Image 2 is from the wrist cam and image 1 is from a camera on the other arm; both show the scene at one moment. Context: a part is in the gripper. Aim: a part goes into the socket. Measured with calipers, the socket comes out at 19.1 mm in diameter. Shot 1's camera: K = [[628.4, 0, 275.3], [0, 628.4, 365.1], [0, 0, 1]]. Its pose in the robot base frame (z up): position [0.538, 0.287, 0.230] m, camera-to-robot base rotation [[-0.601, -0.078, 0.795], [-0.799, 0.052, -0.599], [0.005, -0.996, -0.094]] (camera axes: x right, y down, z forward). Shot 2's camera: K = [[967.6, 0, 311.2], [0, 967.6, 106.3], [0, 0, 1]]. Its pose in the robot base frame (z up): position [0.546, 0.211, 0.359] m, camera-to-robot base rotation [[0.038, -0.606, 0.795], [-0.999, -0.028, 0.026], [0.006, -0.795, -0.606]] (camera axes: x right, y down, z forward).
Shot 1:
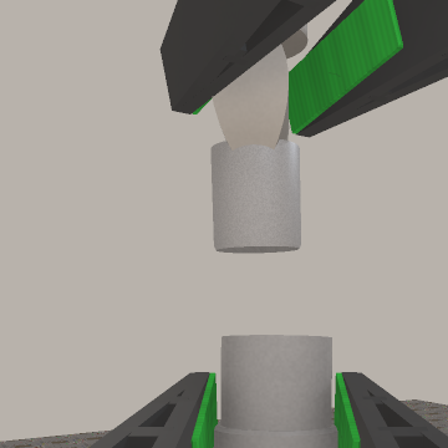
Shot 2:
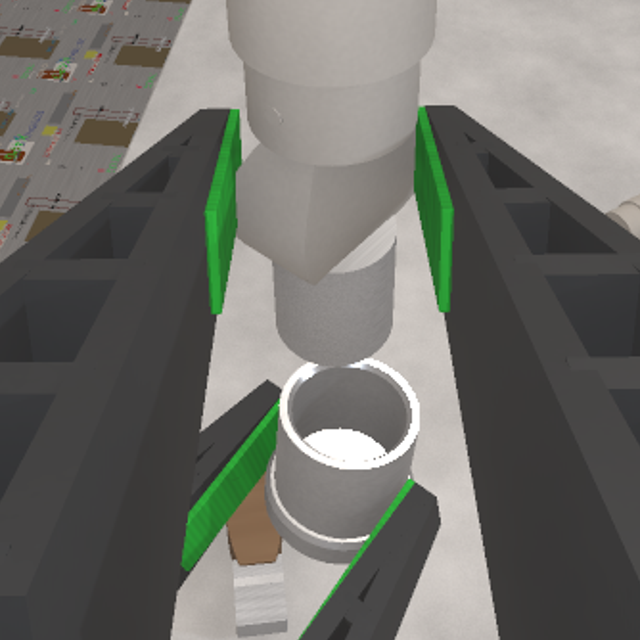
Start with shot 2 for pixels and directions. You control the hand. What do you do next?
Swing the part's rear end 5° to the right and 4° further from the camera, pivoting on its tip. Move the part 4.1 mm to the right and 1.1 mm nearer to the camera. Then push it straight in.
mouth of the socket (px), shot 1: (276, 337)
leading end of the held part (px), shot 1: (257, 249)
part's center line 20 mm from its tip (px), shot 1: (255, 150)
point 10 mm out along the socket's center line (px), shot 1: (277, 289)
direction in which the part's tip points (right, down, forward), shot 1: [0.02, 0.99, 0.10]
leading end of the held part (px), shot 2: (334, 321)
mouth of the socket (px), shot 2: (349, 408)
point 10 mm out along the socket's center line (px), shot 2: (355, 366)
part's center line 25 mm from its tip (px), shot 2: (333, 202)
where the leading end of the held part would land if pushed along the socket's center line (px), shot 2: (325, 399)
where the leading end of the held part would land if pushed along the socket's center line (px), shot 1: (257, 337)
